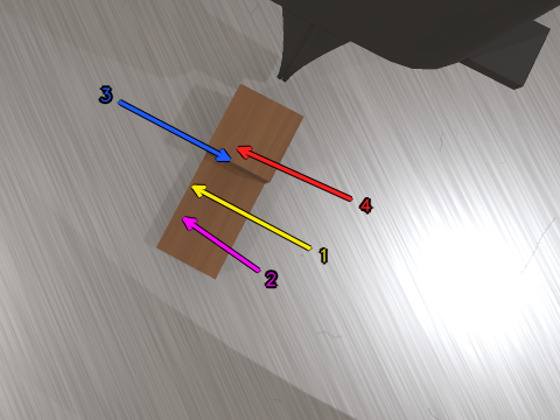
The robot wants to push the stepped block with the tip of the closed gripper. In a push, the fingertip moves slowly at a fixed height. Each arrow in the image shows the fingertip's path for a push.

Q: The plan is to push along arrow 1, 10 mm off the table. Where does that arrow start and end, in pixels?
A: From (309, 248) to (194, 187)

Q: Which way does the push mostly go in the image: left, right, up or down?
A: left

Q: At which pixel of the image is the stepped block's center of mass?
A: (236, 165)

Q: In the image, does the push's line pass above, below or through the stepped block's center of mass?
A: Below it

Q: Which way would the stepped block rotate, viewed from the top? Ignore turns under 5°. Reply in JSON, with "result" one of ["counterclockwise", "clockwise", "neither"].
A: {"result": "clockwise"}
